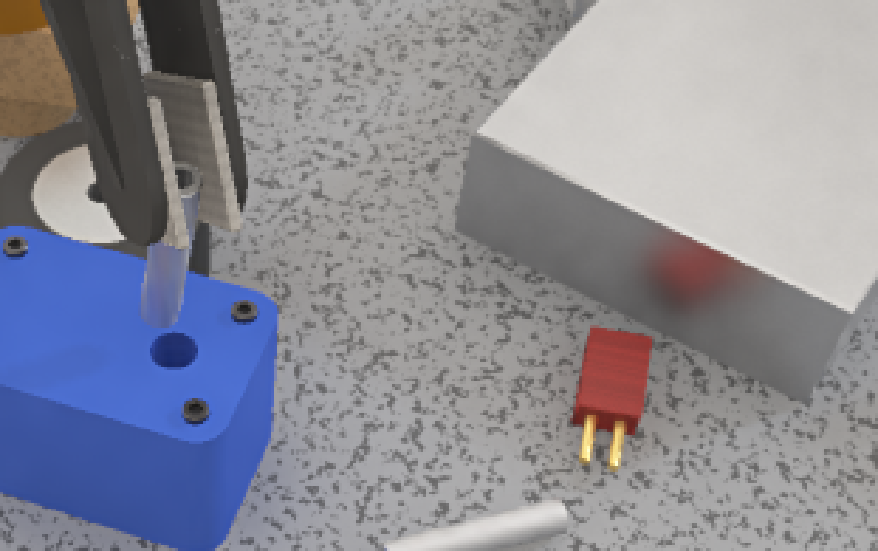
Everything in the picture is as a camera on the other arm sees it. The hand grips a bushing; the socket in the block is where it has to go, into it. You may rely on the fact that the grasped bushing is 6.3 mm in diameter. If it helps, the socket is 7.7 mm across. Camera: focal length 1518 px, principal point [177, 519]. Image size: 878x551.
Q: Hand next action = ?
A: Swing the bushing's rear end 7° left and 6° to the far side, pivoting on its tip. Move the bushing 2.1 mm right and 2.8 mm to the near side. Then push it straight in.
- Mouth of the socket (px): [173, 350]
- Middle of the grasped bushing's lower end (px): [159, 311]
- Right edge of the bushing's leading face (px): [179, 312]
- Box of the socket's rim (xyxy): [150, 332, 197, 369]
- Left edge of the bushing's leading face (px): [139, 311]
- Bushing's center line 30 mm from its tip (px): [179, 186]
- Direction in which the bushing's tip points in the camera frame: [-0.10, 0.47, 0.88]
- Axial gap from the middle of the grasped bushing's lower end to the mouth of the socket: 6.3 mm
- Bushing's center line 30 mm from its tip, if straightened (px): [153, 169]
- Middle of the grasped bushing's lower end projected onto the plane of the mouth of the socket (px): [160, 338]
